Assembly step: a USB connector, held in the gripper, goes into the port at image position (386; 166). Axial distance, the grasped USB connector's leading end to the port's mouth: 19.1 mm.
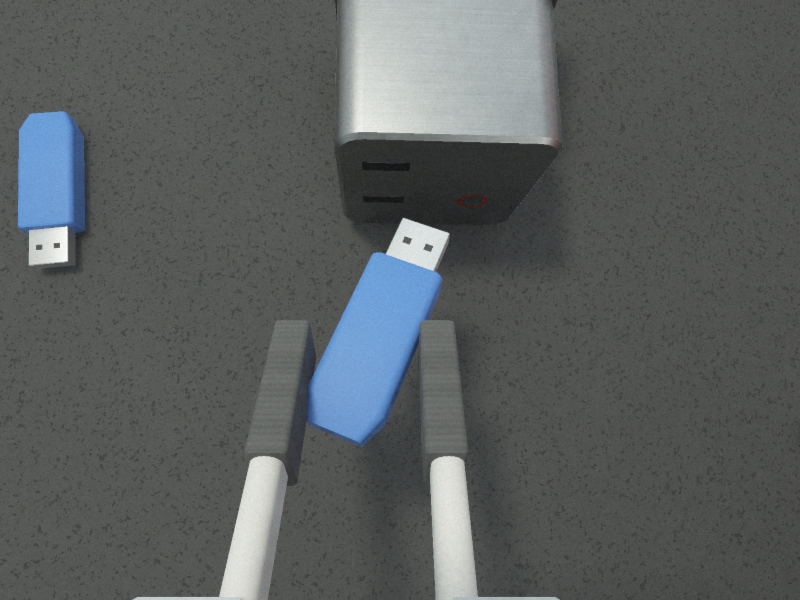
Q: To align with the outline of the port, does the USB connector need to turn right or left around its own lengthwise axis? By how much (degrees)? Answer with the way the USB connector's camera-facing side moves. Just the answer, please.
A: right, 6.4 degrees

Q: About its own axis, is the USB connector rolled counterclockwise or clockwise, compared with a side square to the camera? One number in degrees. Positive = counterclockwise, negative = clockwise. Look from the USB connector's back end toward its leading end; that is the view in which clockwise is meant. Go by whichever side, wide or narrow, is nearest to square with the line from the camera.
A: +10.5

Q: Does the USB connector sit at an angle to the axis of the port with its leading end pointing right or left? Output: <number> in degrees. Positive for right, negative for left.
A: +22.0

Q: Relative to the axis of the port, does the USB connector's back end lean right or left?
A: left

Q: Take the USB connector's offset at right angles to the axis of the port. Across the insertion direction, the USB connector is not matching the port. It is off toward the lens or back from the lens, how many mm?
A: Toward the lens, 5.1 mm.

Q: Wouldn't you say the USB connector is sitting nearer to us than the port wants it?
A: Yes

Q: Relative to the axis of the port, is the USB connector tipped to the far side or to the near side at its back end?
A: near side

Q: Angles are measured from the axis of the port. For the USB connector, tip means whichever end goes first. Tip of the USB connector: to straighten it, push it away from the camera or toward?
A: Toward

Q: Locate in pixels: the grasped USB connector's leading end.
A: x=425, y=230

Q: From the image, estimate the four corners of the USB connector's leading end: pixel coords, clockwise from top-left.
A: x=402, y=217, x=450, y=232, x=448, y=242, x=402, y=227

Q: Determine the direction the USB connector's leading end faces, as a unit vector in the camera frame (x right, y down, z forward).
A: [0.37, -0.85, 0.38]

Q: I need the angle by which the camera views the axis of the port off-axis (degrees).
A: 63.9 degrees

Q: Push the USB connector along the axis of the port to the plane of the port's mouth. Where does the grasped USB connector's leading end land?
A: x=424, y=156
